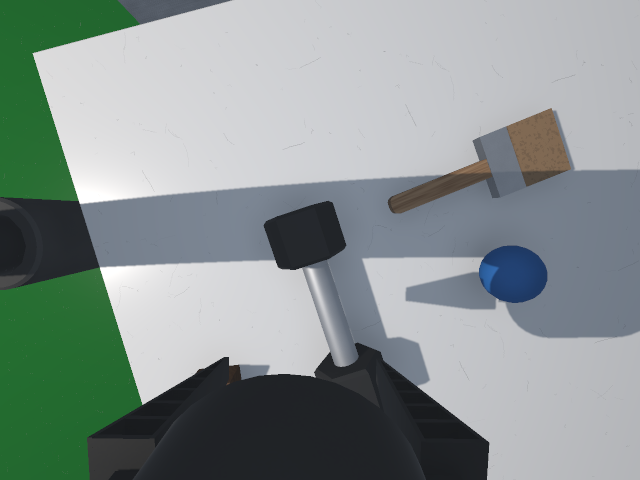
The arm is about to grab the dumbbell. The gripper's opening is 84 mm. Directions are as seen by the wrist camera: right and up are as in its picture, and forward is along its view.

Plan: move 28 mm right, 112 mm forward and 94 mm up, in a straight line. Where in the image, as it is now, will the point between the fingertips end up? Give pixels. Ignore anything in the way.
[338, 218]

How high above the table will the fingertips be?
14 mm

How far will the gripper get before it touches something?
About 103 mm
